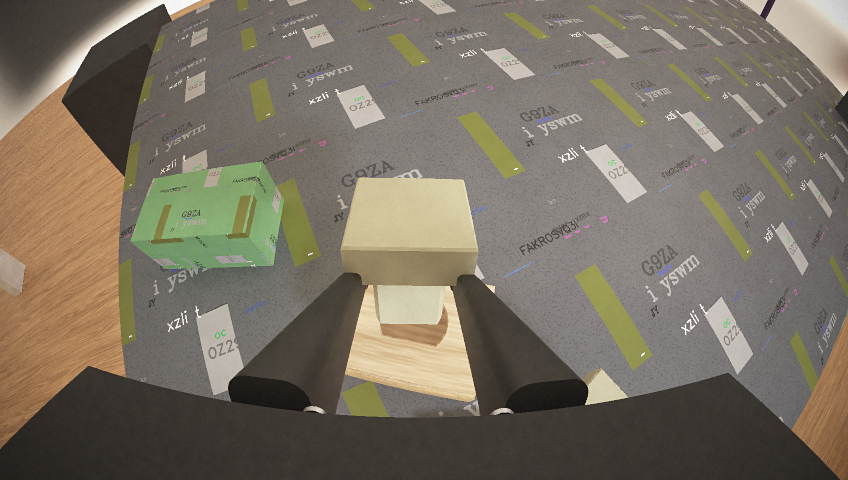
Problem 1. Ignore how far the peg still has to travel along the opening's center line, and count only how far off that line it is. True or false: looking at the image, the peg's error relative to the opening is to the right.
False
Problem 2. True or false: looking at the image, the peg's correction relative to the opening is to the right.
True
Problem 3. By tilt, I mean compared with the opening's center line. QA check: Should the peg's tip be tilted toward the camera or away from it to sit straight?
The tip should be tilted 20° away from the camera.
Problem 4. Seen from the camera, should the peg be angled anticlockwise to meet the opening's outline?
No
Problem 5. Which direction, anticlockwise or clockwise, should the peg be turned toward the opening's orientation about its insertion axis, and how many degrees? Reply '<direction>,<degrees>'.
clockwise,13
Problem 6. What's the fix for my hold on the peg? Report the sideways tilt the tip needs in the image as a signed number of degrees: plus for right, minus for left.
6°
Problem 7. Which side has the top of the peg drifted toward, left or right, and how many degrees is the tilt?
Right, 6°
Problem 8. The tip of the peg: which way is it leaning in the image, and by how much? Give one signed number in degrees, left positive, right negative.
6°
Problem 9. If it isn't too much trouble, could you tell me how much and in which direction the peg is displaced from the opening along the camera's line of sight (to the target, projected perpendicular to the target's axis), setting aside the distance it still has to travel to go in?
3 mm away from the camera
